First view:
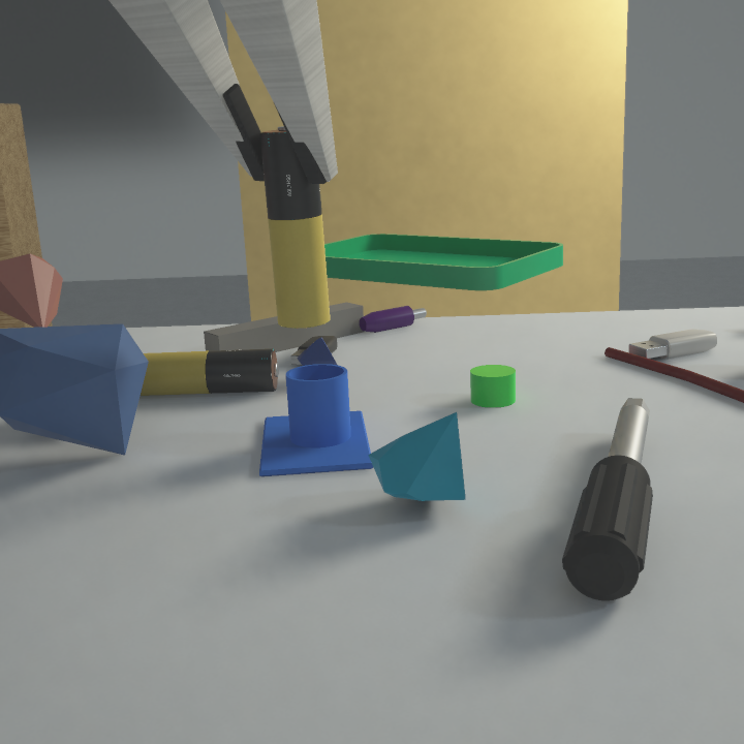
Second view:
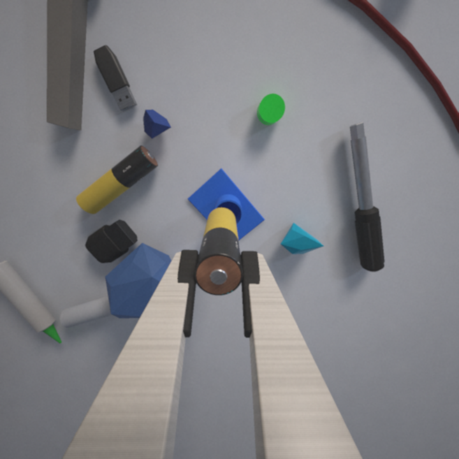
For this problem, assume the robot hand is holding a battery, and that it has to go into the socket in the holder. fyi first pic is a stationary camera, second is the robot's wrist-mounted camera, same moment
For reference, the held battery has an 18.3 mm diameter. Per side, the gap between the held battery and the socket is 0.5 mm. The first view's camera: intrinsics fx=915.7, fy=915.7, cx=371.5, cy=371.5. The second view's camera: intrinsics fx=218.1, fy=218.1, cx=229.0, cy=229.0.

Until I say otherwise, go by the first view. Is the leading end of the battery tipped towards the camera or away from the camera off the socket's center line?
away

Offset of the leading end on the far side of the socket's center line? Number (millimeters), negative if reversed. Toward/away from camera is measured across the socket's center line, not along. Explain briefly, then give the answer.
The first view: leading end at (304, 322), socket at (316, 372)
The second view: leading end at (221, 221), socket at (228, 214)
Let g be the gap along the axis, d the offset away from the first view's camera, and s the offset to the right in the first view
s ≈ -3.2 mm
In the first view it looks 17.9 mm out along the axis: 0.96 g + 0.27 d = 17.9
In the second view it looks 4.2 mm out along the axis: 0.25 g - 0.74 d - 0.63 s = 4.2
Solving: g = 17.8 mm, d = 3.1 mm
Answer: 3.1
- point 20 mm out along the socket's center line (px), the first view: (313, 316)
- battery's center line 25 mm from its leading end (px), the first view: (298, 251)
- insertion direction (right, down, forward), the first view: [0.05, 0.96, 0.28]
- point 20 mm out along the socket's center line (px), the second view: (228, 222)
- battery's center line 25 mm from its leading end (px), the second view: (220, 235)
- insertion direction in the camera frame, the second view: [-0.01, -0.32, 0.95]
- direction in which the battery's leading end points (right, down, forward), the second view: [-0.02, -0.35, 0.94]
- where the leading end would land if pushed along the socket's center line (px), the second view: (222, 214)
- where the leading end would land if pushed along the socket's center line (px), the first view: (307, 370)

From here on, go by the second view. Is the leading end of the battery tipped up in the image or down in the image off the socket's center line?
up

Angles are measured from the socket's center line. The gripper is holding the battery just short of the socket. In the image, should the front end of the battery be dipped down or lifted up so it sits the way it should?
down
